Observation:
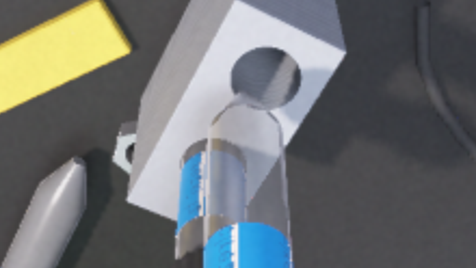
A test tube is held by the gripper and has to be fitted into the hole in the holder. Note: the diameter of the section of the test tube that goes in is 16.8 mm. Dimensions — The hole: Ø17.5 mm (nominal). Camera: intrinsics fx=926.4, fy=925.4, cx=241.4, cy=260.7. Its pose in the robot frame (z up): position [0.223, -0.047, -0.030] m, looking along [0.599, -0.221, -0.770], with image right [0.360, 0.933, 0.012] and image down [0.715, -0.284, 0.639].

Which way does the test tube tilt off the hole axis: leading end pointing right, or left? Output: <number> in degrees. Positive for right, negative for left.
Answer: 0

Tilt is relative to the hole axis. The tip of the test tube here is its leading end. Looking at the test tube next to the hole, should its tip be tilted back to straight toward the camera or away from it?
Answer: Its tip should be tilted back away from the camera.

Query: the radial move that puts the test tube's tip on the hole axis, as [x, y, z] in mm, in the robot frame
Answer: [3.3, 4.4, 0.0]

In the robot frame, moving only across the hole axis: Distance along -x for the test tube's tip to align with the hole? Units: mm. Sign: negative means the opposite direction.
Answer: -3.3

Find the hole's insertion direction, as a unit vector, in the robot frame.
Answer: [0.00, 0.00, -1.00]

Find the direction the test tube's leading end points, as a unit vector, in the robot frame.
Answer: [-0.06, 0.03, -1.00]

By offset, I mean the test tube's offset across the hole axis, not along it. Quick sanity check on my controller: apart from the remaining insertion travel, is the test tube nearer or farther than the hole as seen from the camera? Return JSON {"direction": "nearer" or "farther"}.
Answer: {"direction": "nearer"}

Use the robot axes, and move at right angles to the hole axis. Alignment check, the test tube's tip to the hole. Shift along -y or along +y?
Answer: +y

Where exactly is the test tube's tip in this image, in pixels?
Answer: (244, 98)

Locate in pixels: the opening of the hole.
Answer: (265, 79)

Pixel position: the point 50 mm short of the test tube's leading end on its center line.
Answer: (247, 242)

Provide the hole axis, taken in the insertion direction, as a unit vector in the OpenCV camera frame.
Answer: [-0.01, -0.64, 0.77]

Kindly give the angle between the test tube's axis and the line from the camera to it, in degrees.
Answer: 33°

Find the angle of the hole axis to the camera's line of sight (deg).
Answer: 29°

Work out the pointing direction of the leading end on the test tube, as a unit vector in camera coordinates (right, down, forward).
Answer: [-0.01, -0.69, 0.73]

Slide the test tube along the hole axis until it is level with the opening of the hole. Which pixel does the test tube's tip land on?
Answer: (243, 73)

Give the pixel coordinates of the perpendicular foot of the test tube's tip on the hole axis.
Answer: (267, 104)
